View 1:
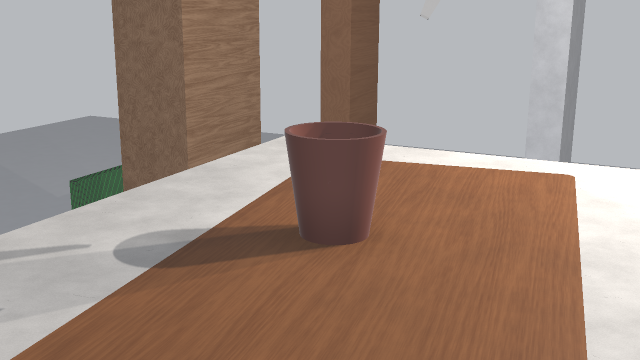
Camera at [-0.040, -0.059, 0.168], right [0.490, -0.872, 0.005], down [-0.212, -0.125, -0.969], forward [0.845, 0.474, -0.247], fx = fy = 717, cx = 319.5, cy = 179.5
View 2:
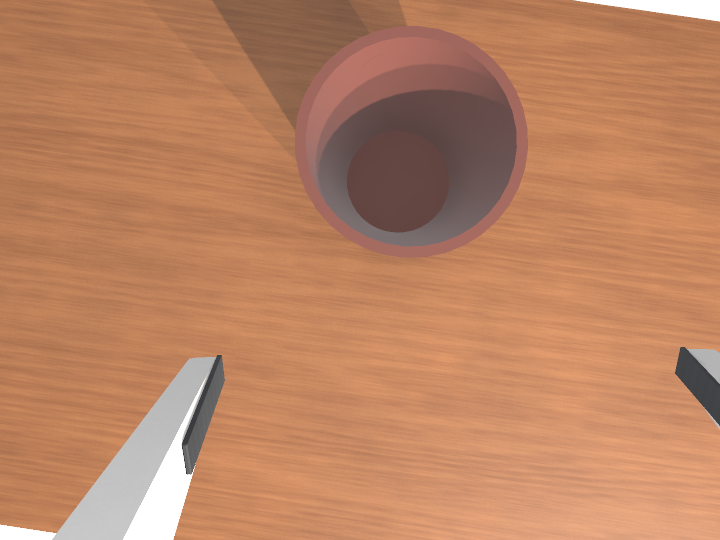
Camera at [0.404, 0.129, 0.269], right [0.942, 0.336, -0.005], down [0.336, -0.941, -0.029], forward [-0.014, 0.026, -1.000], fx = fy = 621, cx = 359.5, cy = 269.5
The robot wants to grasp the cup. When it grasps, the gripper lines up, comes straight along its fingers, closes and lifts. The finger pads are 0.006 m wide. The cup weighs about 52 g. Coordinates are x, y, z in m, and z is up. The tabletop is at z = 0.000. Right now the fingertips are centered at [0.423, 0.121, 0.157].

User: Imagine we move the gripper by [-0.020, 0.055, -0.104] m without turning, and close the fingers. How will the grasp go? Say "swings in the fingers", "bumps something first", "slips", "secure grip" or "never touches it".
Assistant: secure grip

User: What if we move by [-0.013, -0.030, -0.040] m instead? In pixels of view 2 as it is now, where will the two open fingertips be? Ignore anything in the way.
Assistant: [169, 446] and [505, 441]

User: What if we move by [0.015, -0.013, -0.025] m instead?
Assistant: [294, 431] and [666, 425]
